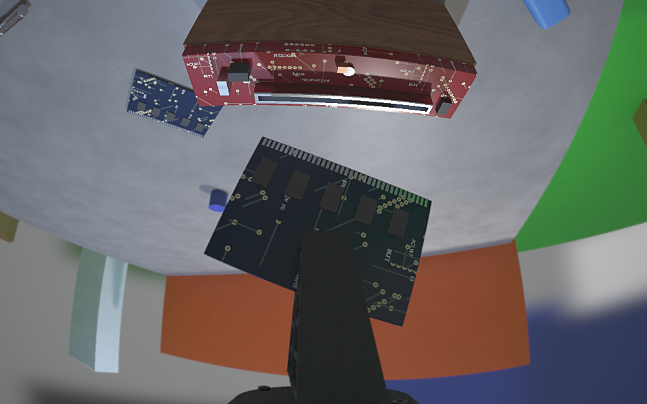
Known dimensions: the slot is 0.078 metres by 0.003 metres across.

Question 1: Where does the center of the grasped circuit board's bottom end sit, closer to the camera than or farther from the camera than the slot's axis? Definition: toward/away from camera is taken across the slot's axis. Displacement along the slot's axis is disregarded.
farther
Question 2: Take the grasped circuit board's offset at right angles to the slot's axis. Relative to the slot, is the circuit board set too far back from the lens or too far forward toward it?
Too far back from the lens, 8 mm.
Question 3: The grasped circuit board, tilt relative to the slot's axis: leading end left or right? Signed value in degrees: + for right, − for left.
19
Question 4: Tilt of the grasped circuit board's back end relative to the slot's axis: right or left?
left
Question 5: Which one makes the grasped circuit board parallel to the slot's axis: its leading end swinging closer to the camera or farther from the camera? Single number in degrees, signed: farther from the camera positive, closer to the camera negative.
-2
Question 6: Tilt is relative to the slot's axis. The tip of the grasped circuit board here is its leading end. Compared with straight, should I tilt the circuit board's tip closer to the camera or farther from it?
Closer to the camera.
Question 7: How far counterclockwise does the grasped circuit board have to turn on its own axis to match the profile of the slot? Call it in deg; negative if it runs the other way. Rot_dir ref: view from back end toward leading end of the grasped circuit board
4
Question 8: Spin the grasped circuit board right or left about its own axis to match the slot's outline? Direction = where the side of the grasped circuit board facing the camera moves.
left
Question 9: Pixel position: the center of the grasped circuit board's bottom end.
[348, 168]
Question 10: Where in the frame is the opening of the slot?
[346, 101]
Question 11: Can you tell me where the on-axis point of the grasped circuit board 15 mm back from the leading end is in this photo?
[337, 199]
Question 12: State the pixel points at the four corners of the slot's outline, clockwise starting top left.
[258, 96], [428, 107], [426, 111], [259, 101]
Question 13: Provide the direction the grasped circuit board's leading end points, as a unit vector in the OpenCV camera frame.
[0.32, -0.86, 0.40]
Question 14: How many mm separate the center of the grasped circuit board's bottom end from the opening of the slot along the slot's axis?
30 mm
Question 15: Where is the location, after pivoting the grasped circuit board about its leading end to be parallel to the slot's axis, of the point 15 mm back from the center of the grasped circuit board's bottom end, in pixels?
[349, 201]
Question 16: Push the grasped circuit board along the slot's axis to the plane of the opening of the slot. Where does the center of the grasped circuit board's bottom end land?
[345, 113]
